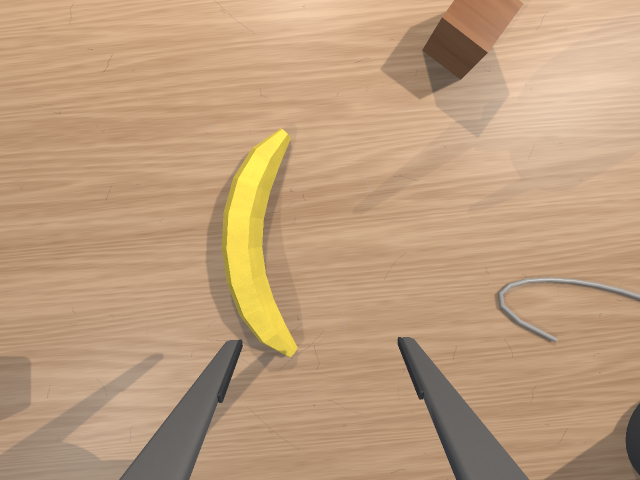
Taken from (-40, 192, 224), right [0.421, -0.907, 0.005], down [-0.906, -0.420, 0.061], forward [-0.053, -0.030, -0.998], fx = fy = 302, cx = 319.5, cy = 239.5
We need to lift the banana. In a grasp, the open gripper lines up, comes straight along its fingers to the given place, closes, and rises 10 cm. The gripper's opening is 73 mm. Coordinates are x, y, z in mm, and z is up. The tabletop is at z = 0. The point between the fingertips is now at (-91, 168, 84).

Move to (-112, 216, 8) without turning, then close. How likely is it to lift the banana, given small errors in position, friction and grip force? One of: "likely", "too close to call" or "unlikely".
likely

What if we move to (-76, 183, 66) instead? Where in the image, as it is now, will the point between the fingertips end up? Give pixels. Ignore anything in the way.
(305, 292)

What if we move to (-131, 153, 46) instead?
(313, 385)

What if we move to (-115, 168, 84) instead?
(299, 385)

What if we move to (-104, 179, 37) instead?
(294, 322)

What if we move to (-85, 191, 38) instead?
(289, 288)

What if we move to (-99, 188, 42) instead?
(283, 311)
